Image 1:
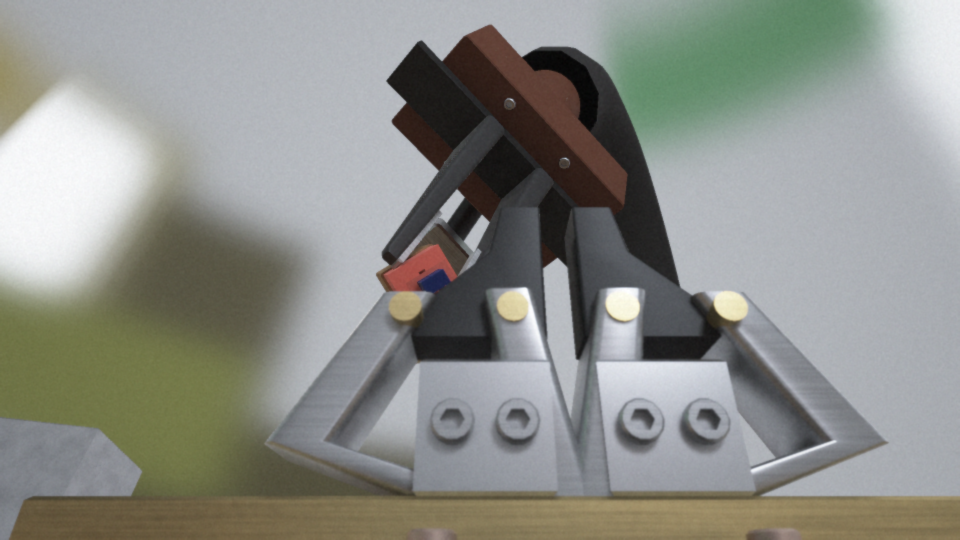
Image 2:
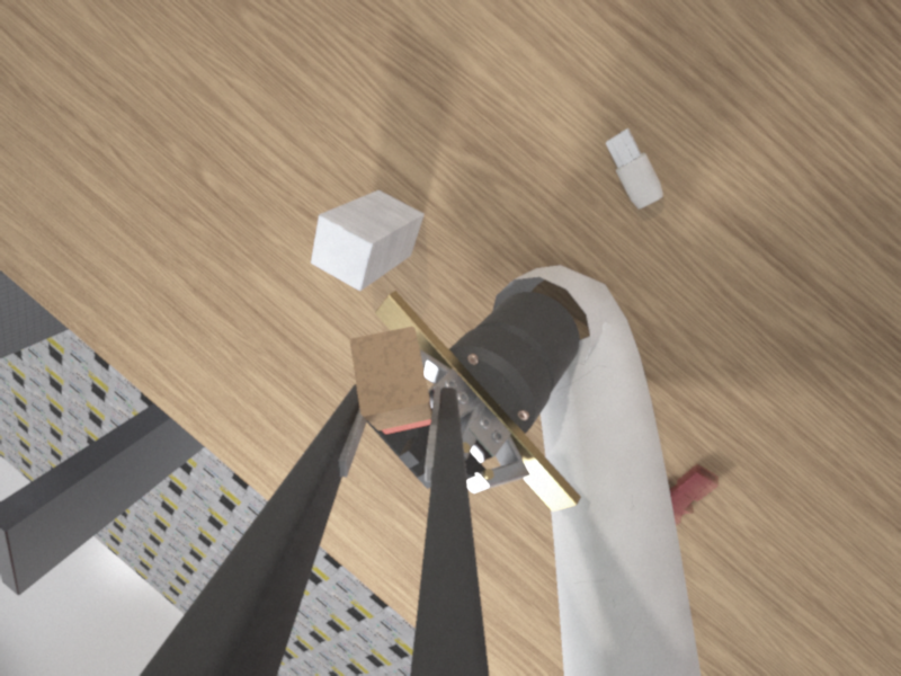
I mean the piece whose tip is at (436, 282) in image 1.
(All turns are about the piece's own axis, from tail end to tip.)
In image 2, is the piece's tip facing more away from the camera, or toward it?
Away
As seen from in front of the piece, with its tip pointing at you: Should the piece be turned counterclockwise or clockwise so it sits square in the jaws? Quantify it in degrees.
Counterclockwise, 15°
